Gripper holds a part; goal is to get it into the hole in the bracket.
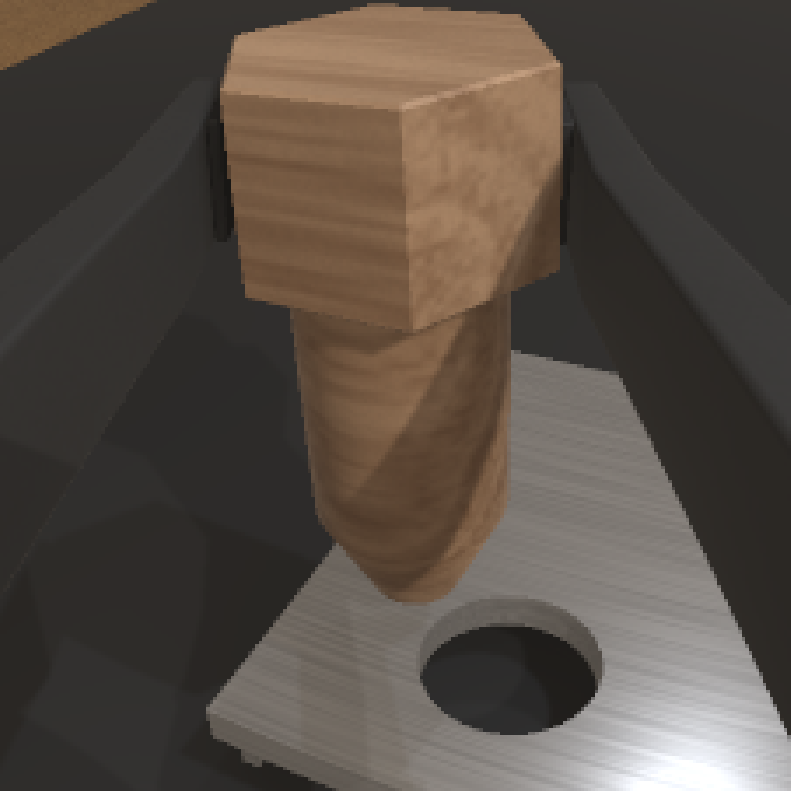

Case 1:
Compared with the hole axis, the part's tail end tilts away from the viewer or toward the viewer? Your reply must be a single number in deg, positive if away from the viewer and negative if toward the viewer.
0
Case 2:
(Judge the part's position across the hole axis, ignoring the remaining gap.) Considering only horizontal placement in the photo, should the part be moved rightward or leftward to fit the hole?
It should be moved rightward.
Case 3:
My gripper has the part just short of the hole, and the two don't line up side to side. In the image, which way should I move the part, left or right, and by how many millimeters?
Right, 15 mm
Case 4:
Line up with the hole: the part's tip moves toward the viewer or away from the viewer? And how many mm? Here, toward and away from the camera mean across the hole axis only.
9 mm toward
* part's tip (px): (416, 573)
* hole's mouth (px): (510, 661)
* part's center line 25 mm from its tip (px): (409, 449)
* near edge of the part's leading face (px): (413, 604)
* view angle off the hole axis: 39°
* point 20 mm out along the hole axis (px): (518, 573)
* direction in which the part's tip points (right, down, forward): [0.05, 0.92, 0.39]
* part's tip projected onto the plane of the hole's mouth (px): (417, 617)
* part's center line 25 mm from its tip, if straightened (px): (416, 449)
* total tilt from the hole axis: 2°
